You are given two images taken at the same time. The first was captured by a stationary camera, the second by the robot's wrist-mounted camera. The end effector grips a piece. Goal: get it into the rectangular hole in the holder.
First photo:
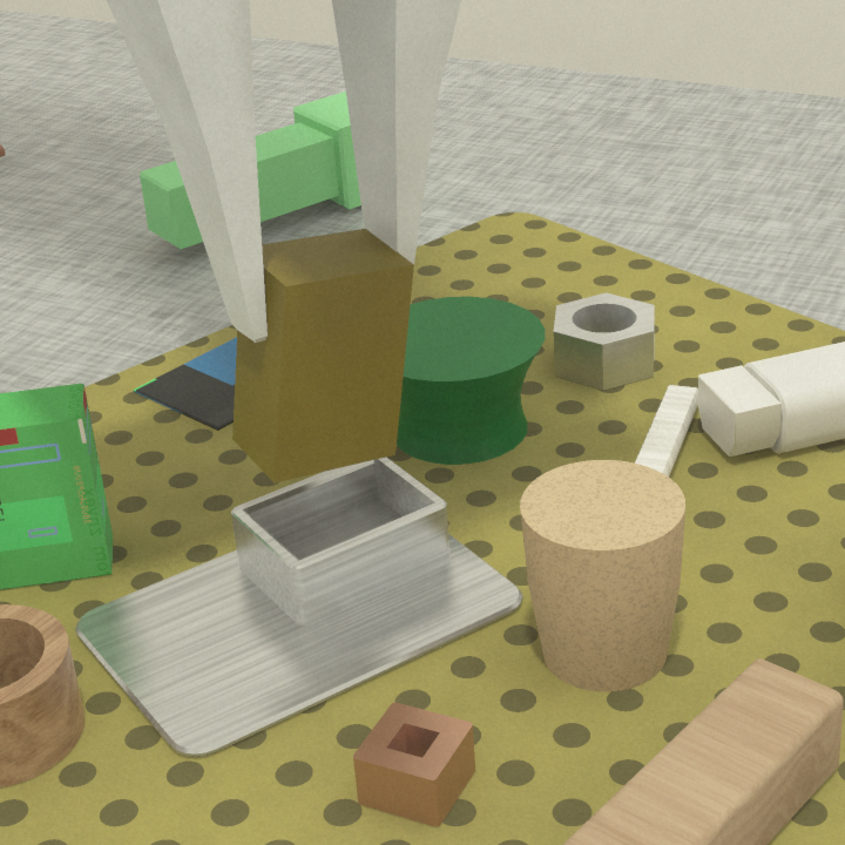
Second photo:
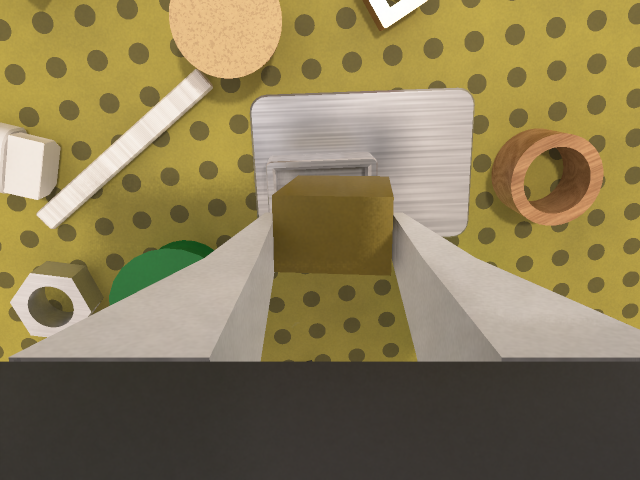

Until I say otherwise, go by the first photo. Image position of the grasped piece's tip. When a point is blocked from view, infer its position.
(314, 447)
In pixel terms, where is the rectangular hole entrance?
(338, 506)
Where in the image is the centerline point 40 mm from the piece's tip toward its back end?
(326, 271)
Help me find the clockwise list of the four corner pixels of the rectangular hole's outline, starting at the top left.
(247, 510), (373, 459), (429, 502), (300, 557)
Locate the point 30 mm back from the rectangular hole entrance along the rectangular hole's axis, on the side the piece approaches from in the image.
(324, 384)
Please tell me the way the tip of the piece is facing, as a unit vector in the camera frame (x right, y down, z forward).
[-0.10, 0.87, 0.49]
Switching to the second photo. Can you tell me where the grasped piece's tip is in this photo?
(342, 205)
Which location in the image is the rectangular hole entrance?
(323, 201)
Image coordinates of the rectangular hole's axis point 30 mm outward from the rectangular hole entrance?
(327, 224)
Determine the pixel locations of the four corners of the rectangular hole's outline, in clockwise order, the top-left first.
(275, 170), (368, 167), (368, 229), (279, 233)
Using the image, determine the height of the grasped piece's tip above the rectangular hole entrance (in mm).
18 mm
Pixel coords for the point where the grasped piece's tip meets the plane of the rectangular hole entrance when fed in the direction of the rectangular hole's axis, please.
(338, 193)
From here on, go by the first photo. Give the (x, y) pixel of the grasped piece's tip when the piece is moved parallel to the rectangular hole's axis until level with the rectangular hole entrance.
(322, 520)
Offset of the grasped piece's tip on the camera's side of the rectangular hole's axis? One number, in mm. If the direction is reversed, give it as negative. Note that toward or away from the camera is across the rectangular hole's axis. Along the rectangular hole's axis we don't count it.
5
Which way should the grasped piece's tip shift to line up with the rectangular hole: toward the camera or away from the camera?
Away
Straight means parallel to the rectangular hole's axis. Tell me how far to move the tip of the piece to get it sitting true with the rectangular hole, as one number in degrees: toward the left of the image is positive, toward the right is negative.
-9.2°
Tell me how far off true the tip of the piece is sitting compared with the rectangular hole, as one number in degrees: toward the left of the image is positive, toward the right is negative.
9.2°
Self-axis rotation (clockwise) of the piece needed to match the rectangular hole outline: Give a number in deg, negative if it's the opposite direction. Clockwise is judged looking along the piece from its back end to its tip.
-1.9
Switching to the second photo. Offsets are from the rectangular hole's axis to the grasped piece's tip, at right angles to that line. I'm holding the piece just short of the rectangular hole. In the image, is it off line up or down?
up
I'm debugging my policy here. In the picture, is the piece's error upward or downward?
Upward
